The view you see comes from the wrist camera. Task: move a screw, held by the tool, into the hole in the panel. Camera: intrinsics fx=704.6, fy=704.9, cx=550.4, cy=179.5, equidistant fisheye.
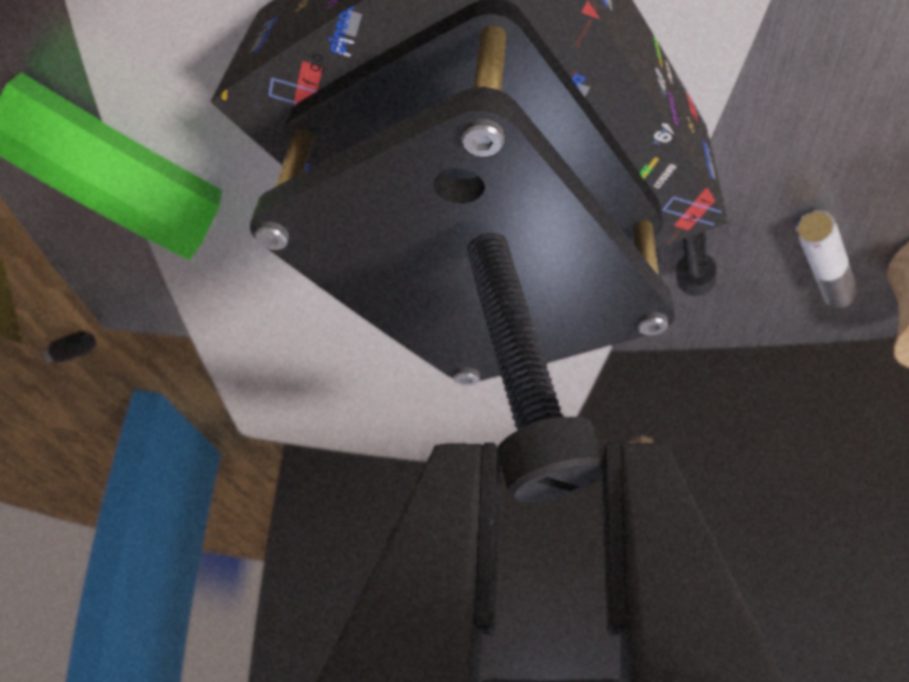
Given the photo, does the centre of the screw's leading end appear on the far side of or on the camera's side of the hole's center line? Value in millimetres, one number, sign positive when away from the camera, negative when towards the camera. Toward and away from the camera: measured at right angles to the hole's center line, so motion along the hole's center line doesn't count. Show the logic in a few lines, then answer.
Tip at (486, 245), hole at (459, 186)
Gap along the axis ≈ 4.8 mm
Pushed straight in, it lands at (488, 225)
Its miss has a component of 36.2 px away from the camera
Scale that way ≈ 3.54 px/mm
Offset = 36.2 / 3.54 = 10.2 mm
Answer: +10.2

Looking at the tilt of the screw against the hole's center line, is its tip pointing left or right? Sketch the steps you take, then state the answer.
Tip at (486, 245)
30 mm back along its center line: (528, 386)
If it were straight, that would be at (477, 393)
The difference has a component of 50.6 px right
At about 6.23 px/mm, that's 50.6 / 6.23 = 8.1 mm
Its rear end leans asin(8.1 / 30) = 16° that way, so its tip points left
Answer: Left

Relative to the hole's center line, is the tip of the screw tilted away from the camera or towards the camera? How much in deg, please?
3 degrees away

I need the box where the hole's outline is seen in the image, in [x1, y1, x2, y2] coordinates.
[433, 168, 484, 203]

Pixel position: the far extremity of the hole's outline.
(457, 203)

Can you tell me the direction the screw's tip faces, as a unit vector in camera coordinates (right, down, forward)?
[-0.27, -0.70, 0.66]

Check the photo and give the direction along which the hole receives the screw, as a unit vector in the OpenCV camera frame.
[0.00, -0.73, 0.68]

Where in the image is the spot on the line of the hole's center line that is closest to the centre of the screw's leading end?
(456, 206)
